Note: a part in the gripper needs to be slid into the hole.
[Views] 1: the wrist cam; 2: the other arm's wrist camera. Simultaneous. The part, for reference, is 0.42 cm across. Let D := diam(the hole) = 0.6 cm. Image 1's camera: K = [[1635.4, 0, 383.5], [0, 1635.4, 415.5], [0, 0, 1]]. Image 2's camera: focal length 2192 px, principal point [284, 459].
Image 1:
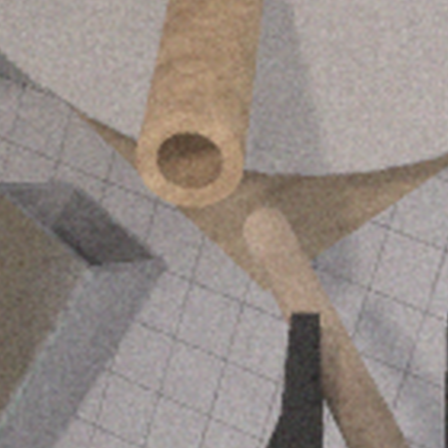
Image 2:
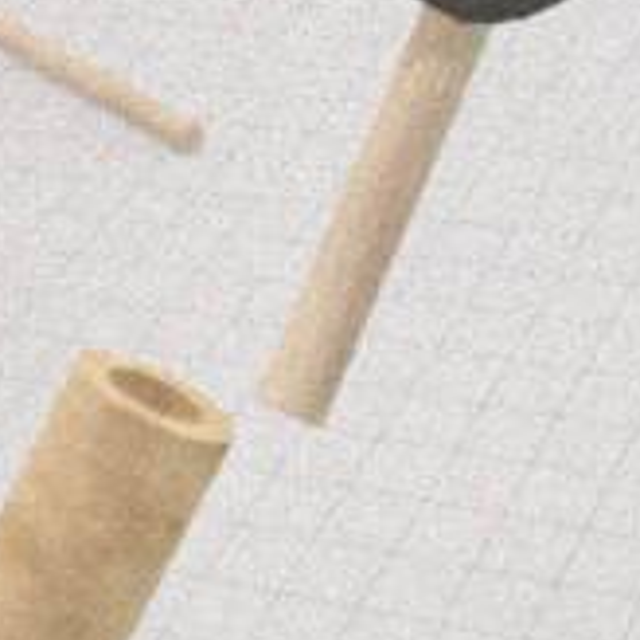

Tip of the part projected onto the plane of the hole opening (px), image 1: [265, 223]
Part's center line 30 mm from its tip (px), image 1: [357, 407]
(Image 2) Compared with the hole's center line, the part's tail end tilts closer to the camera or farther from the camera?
Farther
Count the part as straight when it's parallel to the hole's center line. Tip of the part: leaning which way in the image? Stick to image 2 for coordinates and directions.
Right
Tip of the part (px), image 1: [265, 228]
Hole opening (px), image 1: [189, 161]
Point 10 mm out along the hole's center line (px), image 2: [238, 234]
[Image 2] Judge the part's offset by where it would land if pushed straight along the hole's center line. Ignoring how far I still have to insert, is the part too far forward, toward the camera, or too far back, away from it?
It's too far back.
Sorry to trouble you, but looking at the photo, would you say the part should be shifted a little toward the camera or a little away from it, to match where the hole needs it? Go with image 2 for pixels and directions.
toward
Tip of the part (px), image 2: [288, 413]
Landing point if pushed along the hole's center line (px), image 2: [281, 425]
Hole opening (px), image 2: [157, 395]
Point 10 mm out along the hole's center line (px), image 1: [179, 223]
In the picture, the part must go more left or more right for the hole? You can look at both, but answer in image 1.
More left
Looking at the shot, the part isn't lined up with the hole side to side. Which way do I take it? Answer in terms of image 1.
Left
